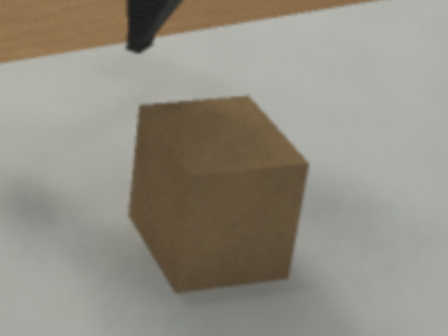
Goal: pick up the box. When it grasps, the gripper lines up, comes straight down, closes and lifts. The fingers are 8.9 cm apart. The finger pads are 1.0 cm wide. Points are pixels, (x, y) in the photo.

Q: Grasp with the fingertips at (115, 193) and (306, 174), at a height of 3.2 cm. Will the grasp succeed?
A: Yes
